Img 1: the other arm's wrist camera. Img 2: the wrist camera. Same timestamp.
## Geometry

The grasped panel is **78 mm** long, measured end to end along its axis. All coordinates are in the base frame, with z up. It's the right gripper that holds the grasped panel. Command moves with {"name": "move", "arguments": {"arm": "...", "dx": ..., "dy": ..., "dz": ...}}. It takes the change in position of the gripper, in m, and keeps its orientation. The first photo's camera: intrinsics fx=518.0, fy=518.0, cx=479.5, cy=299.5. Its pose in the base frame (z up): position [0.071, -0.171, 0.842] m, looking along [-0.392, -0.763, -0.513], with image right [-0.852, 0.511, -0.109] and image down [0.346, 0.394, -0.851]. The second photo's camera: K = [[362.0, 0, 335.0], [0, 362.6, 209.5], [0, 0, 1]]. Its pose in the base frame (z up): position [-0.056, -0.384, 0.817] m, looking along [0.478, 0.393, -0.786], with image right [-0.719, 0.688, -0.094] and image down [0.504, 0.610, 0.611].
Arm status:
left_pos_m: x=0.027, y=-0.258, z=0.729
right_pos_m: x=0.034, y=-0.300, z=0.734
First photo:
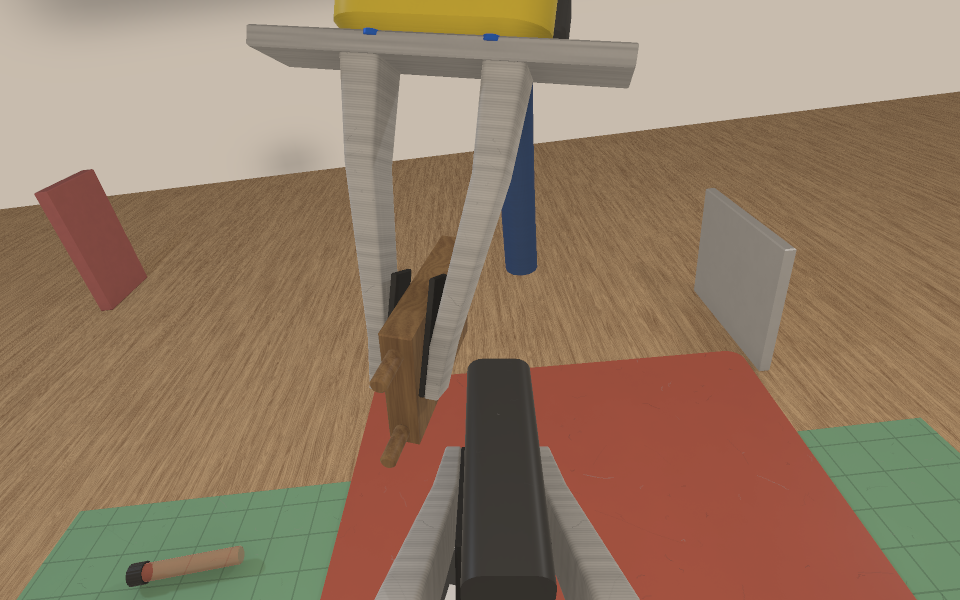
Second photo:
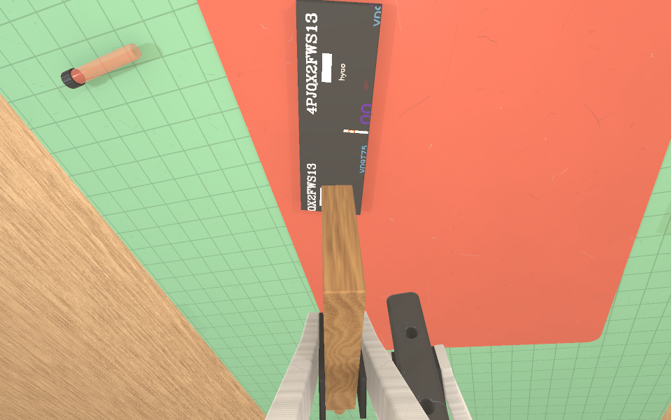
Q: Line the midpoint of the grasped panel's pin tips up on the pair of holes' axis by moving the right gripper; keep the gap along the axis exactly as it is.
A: {"name": "move", "arguments": {"arm": "right", "dx": -0.028, "dy": 0.017, "dz": -0.002}}

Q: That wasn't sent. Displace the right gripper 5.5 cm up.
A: {"name": "move", "arguments": {"arm": "right", "dx": 0.000, "dy": 0.000, "dz": 0.055}}
